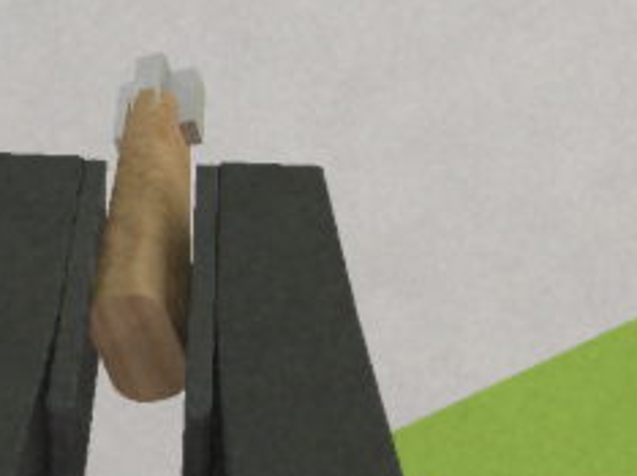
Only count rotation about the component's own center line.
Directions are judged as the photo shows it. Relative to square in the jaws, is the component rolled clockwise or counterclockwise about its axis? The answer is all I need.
counterclockwise
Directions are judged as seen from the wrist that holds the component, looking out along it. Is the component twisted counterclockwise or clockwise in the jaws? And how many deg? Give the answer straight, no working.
counterclockwise, 18.9°
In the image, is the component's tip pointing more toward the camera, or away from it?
away
